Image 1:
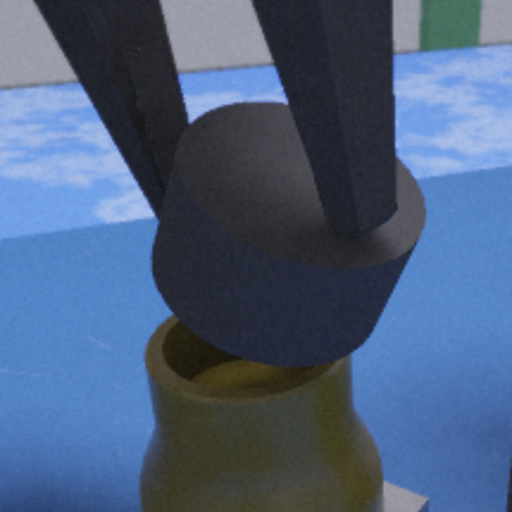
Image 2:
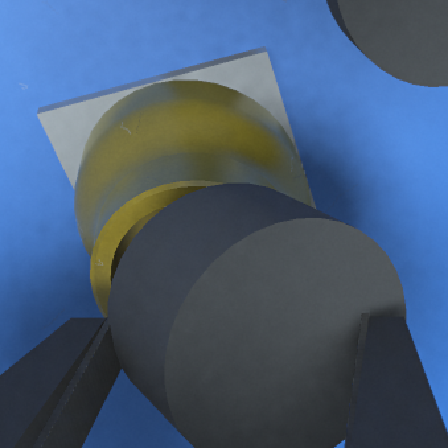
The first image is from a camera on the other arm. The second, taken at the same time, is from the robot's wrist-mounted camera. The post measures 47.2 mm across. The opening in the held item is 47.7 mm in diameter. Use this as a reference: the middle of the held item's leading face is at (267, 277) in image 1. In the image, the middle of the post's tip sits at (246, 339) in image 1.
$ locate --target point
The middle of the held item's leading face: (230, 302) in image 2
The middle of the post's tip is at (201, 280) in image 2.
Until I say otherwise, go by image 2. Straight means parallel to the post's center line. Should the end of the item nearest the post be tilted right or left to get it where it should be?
right
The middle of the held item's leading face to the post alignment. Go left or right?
Left
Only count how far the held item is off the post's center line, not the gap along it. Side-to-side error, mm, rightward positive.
6 mm
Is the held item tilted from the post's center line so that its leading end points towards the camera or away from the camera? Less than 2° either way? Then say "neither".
Away
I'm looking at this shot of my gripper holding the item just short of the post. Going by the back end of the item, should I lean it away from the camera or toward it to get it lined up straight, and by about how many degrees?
Away from the camera, 6°
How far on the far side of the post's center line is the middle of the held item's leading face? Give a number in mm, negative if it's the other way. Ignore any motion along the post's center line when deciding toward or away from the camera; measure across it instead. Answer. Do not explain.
-3
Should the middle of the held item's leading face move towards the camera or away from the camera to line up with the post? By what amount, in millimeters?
Away, 3 mm
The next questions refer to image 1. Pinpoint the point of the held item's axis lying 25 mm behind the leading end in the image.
(299, 188)
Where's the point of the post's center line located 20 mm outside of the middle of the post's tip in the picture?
(238, 262)
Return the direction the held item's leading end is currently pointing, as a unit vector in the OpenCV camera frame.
[-0.25, 0.70, 0.67]
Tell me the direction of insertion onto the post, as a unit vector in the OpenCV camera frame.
[0.08, 0.87, 0.49]
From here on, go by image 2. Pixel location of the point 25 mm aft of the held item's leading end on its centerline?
(289, 345)
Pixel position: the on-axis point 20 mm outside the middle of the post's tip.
(204, 324)
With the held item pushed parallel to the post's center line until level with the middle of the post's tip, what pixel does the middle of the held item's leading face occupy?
(226, 266)
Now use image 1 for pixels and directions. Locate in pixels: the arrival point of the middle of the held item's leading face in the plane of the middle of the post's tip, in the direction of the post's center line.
(272, 343)
